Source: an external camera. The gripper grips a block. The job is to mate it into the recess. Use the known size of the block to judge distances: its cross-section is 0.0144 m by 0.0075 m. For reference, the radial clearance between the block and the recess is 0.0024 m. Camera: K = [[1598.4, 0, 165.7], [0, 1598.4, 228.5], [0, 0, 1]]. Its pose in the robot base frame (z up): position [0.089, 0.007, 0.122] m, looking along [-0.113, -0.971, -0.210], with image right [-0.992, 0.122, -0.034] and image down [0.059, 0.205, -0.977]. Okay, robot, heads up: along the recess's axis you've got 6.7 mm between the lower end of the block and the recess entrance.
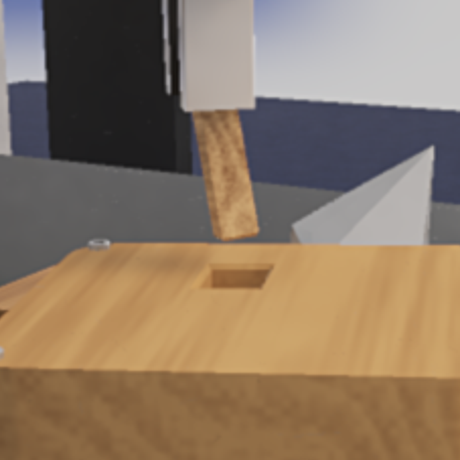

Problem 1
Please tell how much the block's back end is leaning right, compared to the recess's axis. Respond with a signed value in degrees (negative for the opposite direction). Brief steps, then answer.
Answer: Tip at (236, 237)
20 mm back along its center line: (219, 141)
If it were straight, that would be at (233, 141)
The difference has a component of 14.2 px left
At about 4.9 px/mm, that's 14.2 / 4.9 = 2.9 mm
Its back end leans asin(2.9 / 20) = 8° that way, so its tip points right
Answer: -8

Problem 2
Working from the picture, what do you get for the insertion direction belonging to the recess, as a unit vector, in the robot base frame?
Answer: [0.00, 0.00, -1.00]

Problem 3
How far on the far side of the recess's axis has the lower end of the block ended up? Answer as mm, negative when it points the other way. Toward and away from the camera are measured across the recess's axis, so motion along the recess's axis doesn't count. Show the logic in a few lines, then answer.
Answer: Tip at (236, 237), recess at (233, 275)
Gap along the axis ≈ 6.7 mm
Pushed straight in, it lands at (237, 268)
Its miss has a component of 7.0 px away from the camera
Scale that way ≈ 1.16 px/mm
Offset = 7.0 / 1.16 = 6.0 mm
Answer: +6.0

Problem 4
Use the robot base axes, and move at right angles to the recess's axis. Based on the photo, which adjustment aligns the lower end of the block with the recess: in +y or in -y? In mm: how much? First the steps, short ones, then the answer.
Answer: Move right ≈ -0.7 mm, along [-0.99, 0.16, 0.00]
Move away from the camera ≈ -6.0 mm, along [-0.16, -0.99, 0.00]
y: -0.7 × 0.16 + -6.0 × -0.99 = 5.8 mm
Answer: +y, 5.8 mm

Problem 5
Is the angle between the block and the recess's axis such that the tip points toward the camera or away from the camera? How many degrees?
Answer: toward, 9 degrees

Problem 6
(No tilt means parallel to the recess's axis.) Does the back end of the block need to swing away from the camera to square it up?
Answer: No

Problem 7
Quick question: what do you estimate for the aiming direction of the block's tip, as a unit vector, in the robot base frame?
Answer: [-0.12, 0.17, -0.98]

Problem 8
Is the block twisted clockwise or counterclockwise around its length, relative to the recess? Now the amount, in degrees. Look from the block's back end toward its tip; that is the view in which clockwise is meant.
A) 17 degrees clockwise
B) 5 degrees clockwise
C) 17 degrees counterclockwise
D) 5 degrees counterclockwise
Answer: C

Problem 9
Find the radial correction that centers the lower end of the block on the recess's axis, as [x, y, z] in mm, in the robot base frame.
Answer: [1.7, 5.8, 0.0]

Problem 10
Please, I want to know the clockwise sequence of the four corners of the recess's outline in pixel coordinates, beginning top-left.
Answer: (211, 264), (269, 264), (257, 287), (195, 287)

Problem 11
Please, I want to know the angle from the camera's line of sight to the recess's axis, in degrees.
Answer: 76 degrees

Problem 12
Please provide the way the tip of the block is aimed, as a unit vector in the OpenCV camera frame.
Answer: [0.17, 0.98, 0.06]

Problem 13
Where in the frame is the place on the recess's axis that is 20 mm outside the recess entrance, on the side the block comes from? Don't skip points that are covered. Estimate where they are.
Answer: (231, 178)

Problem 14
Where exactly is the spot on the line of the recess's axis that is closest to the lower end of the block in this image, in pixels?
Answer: (232, 243)

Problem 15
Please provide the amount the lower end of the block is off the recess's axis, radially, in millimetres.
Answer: 6.1 mm
